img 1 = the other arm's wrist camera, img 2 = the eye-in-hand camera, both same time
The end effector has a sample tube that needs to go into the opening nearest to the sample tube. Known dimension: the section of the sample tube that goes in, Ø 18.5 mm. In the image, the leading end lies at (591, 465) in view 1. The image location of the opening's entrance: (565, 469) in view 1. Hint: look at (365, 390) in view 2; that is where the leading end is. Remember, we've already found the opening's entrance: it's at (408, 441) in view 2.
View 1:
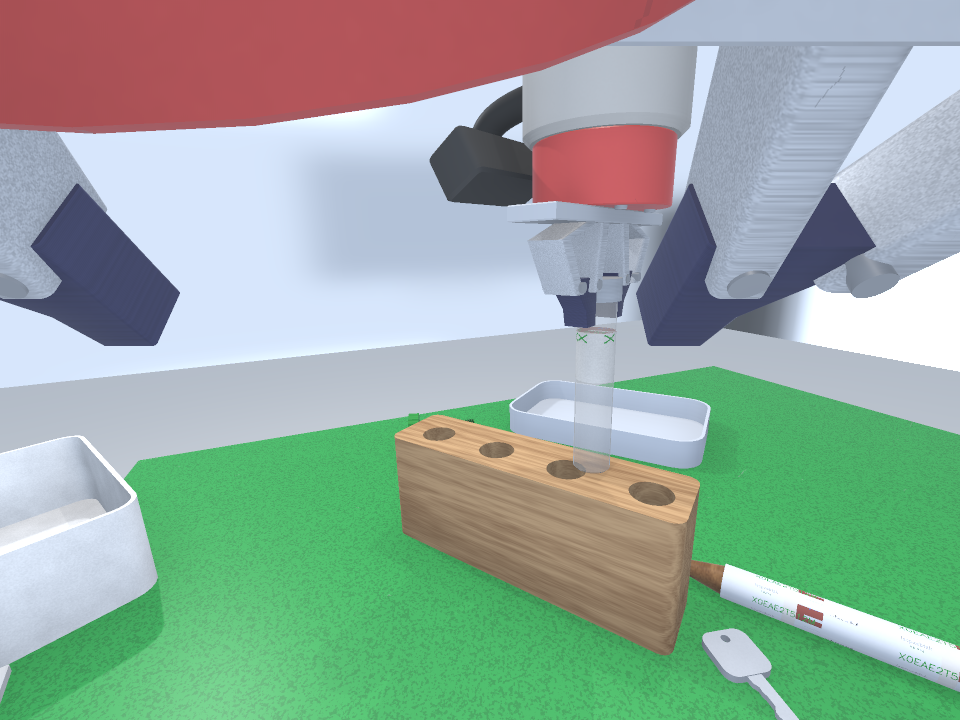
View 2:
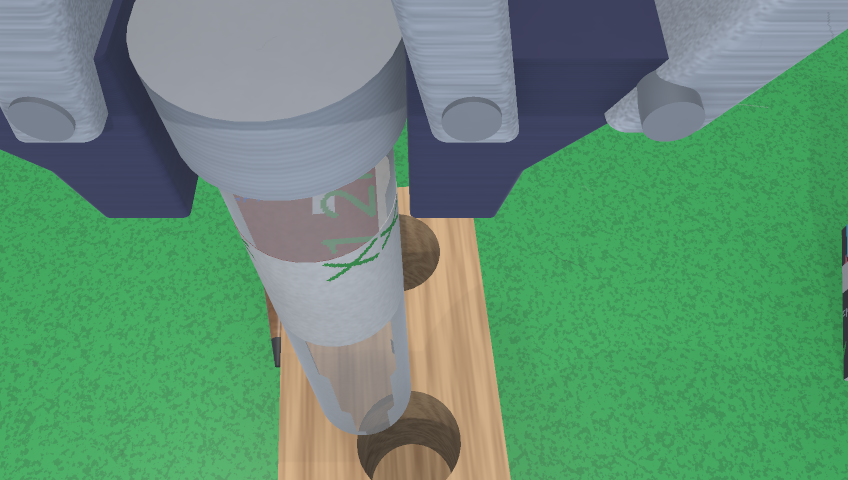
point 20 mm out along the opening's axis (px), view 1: (566, 433)
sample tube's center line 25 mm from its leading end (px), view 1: (592, 420)
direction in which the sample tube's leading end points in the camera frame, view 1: [0.03, 0.97, 0.25]
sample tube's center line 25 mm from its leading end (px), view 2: (353, 344)
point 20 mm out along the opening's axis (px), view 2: (406, 411)
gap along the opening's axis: 1.4 mm
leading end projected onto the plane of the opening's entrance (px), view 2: (365, 392)
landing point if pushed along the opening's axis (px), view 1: (591, 467)
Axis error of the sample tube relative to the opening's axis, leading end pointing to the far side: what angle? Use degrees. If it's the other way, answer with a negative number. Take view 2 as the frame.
0
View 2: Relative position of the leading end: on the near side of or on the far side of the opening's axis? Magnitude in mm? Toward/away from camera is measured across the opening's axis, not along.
11.3 mm to the far side
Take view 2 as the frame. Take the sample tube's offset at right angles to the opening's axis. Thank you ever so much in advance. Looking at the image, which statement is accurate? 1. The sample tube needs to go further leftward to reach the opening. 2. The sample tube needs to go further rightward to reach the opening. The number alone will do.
2
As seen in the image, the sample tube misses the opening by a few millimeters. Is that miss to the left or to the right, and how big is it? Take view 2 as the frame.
To the left, 6.8 mm
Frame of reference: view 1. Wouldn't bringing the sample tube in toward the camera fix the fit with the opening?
Yes
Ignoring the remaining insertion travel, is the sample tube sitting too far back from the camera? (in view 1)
Yes.
